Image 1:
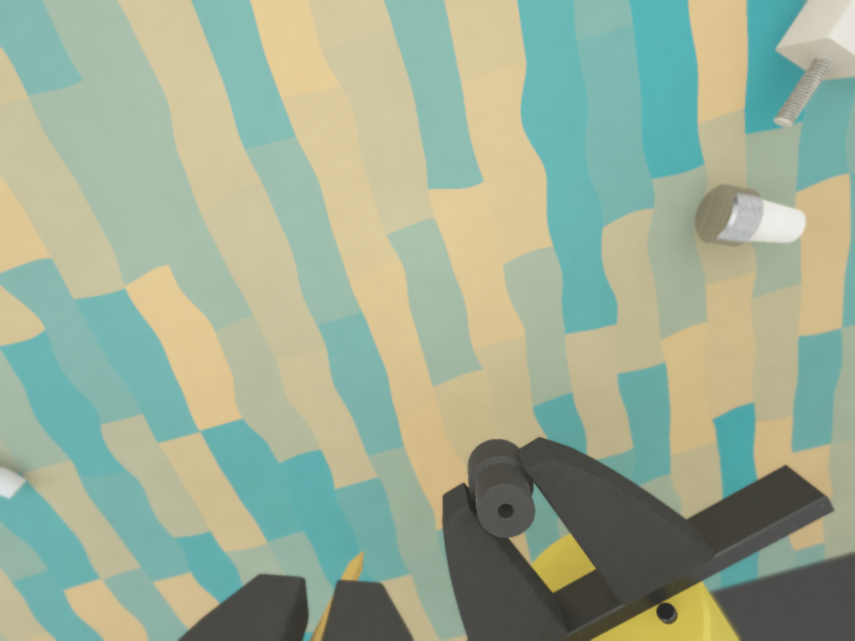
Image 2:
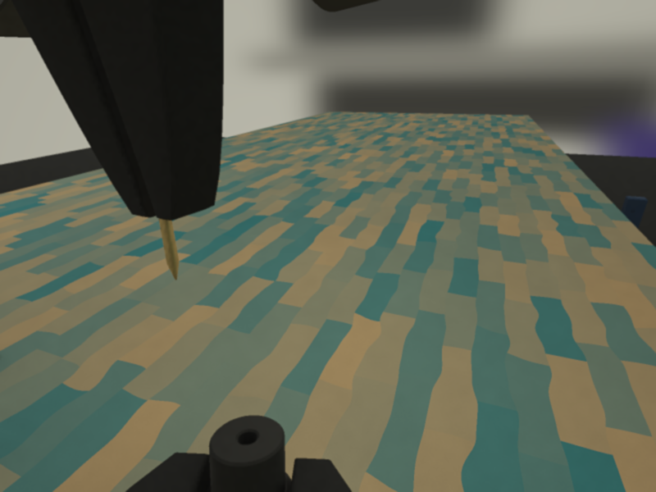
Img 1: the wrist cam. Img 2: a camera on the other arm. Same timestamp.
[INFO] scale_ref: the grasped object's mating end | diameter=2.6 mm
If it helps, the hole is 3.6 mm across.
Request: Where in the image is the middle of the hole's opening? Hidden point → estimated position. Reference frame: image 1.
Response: (506,511)

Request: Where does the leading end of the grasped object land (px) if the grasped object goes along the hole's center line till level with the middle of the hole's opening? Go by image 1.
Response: (381,489)

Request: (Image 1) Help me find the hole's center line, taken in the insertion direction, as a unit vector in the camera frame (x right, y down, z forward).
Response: [0.05, -0.15, 0.99]

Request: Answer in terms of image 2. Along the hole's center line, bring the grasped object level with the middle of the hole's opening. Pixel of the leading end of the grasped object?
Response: (182,375)

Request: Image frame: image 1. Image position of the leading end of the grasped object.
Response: (362,552)

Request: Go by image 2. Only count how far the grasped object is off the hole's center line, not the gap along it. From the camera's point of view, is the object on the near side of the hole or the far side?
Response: The far side.

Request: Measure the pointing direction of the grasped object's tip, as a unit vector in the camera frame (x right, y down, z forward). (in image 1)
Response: [0.19, -0.19, 0.96]

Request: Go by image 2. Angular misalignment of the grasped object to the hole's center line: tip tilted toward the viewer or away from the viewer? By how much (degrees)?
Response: 5.1° toward

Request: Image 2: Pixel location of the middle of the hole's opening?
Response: (247,436)

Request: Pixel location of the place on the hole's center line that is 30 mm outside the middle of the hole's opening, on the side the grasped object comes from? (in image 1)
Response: (525,609)

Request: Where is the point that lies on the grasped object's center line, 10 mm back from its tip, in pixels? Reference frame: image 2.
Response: (168,235)

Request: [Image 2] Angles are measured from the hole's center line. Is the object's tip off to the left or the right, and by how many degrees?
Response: The right, 6.4°

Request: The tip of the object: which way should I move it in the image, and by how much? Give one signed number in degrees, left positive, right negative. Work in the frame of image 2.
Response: 6.4°

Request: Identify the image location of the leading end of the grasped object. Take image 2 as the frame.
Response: (176,279)

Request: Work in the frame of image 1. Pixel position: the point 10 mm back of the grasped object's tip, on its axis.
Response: (343,592)
